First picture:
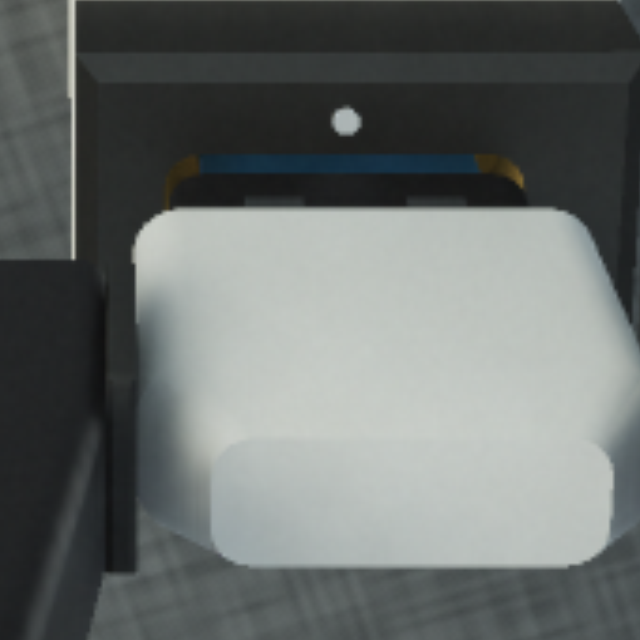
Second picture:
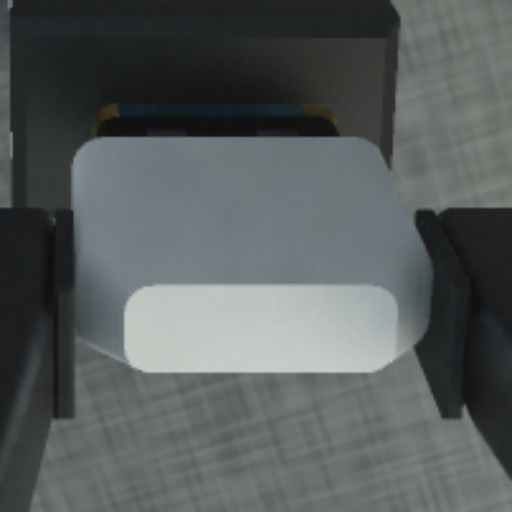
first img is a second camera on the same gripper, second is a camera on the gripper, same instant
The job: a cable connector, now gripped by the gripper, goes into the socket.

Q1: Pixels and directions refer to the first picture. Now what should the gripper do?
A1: It's lined up and straight, so push it straight in.
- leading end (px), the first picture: [347, 213]
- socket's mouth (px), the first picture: [343, 198]
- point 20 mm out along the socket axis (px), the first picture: [372, 320]
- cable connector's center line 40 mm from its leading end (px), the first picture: [409, 496]
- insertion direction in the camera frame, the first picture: [0.00, -0.28, 0.96]
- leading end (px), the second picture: [216, 142]
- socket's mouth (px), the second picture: [214, 133]
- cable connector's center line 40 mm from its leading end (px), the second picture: [259, 325]
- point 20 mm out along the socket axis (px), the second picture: [231, 210]
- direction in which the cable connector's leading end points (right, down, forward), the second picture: [0.00, -0.27, 0.96]
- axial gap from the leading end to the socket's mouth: 2.7 mm
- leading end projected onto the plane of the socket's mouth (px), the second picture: [214, 133]
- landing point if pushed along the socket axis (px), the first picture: [343, 198]
